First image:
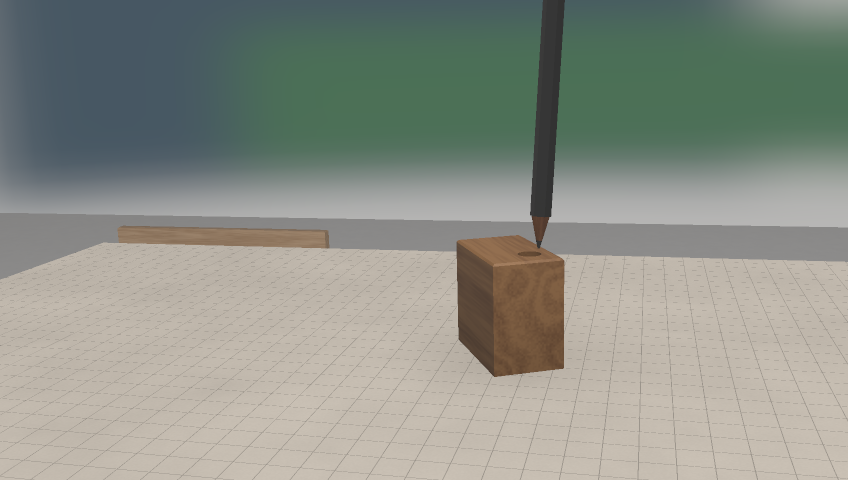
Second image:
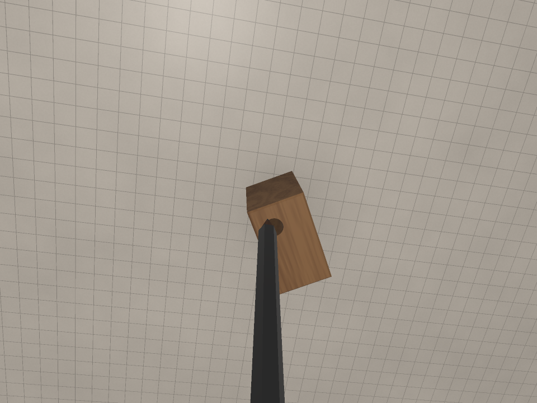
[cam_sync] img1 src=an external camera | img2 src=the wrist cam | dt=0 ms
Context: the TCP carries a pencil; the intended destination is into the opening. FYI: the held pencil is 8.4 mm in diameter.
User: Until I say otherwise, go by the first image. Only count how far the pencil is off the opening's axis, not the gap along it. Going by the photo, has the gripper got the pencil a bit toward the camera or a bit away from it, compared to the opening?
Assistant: A bit toward the camera, 5.3 mm.
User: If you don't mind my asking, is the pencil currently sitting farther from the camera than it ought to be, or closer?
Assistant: closer
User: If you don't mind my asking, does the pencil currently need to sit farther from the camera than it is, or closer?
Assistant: farther
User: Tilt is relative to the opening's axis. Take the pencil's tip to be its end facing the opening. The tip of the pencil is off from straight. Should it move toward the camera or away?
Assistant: away
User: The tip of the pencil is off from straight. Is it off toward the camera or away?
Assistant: toward
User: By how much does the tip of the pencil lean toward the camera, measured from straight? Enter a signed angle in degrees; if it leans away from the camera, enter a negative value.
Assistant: 4°
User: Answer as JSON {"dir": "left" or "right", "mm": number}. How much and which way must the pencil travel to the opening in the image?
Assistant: {"dir": "left", "mm": 3.6}
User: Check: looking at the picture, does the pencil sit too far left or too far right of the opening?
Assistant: Too far right
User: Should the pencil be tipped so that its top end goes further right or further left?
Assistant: left
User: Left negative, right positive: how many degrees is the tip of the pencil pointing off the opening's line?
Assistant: -4°
